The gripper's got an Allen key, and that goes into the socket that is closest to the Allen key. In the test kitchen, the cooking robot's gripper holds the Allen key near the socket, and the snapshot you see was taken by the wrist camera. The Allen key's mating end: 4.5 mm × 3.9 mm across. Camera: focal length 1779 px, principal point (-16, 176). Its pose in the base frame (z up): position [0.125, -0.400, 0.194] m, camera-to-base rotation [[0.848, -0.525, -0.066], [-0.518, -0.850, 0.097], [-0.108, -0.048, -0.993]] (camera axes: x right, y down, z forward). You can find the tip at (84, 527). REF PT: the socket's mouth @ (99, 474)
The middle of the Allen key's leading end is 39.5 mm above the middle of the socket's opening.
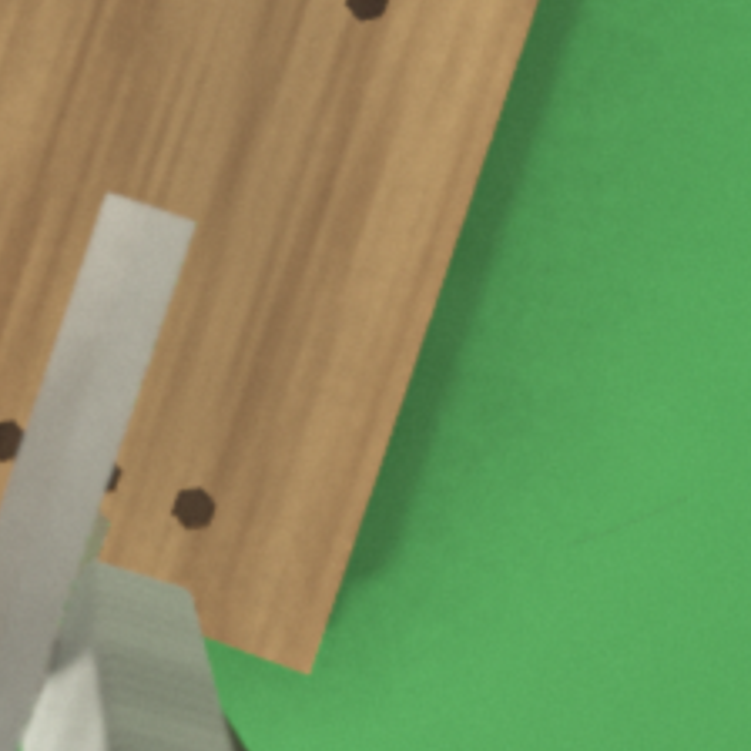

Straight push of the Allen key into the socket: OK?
Yes. It's lined up and straight, so push it straight in.

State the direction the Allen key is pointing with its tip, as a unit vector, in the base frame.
[0.01, -0.02, -1.00]

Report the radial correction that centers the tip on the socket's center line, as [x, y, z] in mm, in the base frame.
[-0.6, -0.1, 0.0]
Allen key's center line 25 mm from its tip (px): (57, 579)
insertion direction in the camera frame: [0.11, 0.05, 0.99]
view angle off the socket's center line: 7°
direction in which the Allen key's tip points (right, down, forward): [0.13, 0.05, 0.99]
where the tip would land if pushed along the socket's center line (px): (104, 470)
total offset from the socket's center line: 1 mm
